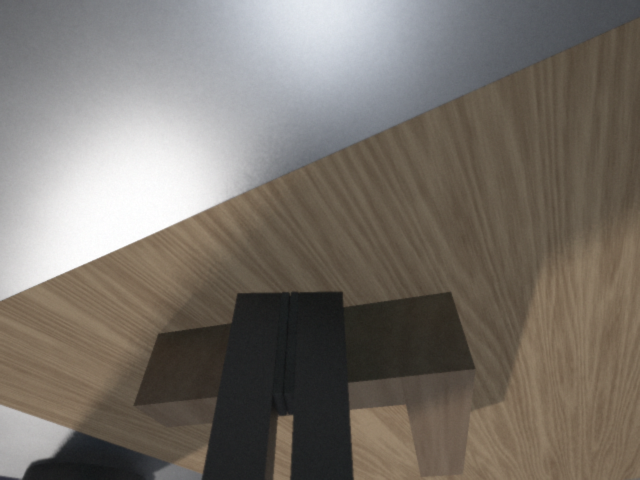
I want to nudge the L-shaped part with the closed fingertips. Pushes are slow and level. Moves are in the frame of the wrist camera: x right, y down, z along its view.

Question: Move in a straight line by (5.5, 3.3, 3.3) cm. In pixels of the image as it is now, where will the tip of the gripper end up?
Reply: (440, 373)

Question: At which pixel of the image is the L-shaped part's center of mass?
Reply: (372, 390)

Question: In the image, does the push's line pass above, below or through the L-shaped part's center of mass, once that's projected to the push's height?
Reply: Above it

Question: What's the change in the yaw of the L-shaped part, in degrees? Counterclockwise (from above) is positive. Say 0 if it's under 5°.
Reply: -16
